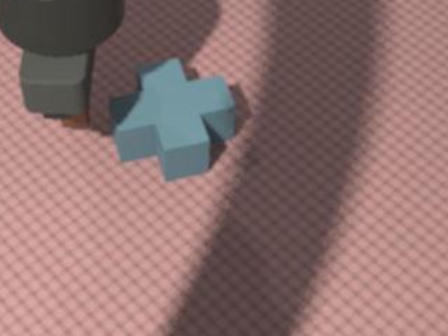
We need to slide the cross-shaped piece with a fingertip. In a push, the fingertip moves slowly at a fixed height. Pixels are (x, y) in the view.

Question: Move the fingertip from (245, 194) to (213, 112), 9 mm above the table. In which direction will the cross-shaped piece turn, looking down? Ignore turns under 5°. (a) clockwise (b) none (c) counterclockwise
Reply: c
